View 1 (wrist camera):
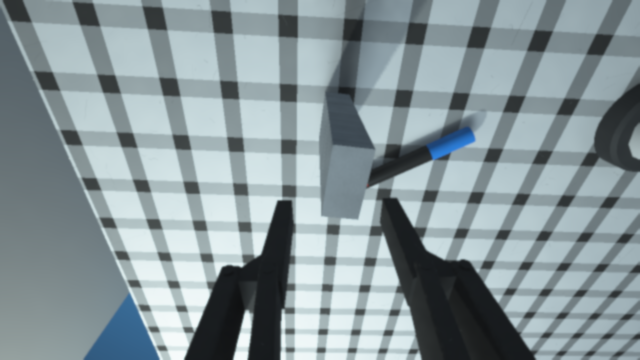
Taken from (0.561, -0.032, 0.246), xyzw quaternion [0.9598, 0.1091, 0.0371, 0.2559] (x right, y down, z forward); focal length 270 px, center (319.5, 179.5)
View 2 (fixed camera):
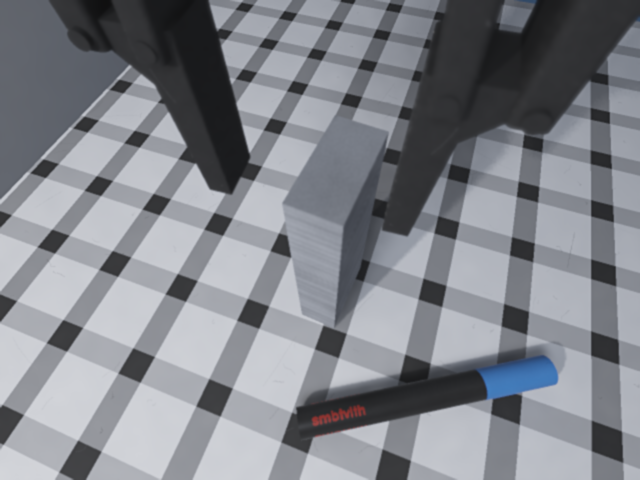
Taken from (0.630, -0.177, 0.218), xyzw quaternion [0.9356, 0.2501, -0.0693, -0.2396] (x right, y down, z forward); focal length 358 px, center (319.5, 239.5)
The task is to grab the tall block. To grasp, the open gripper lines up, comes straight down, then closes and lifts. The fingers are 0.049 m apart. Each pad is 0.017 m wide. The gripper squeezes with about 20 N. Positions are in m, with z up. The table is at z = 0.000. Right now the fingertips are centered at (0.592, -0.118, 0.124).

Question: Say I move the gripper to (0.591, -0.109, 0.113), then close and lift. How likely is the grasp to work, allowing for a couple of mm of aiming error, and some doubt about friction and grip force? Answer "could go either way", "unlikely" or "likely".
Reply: likely

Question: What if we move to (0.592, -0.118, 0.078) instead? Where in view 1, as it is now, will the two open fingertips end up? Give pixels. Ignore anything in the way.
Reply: (297, 173) and (367, 171)

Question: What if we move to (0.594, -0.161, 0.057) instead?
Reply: (291, 204) and (349, 203)
